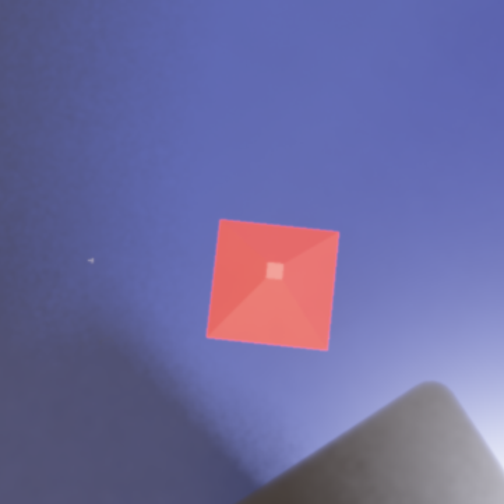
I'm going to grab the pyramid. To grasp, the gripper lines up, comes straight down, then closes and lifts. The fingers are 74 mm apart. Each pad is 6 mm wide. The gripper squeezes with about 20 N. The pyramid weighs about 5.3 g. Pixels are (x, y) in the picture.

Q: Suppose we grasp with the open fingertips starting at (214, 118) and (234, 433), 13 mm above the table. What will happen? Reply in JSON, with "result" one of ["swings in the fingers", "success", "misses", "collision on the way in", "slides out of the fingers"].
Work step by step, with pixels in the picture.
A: Way in: clear.
Between the pads: nothing. They close 3 mm to the side of it.
Answer: {"result": "misses"}
